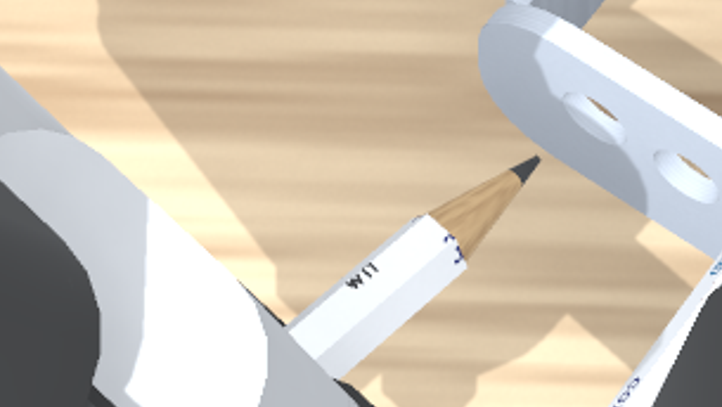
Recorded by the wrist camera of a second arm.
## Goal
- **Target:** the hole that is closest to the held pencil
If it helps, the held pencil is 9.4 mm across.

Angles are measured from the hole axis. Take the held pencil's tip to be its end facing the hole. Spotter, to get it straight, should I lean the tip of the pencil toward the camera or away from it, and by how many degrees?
Toward the camera, 5.0°

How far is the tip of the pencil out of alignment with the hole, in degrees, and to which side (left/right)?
9.9 degrees, right

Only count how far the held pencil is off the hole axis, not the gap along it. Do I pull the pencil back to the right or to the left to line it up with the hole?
right
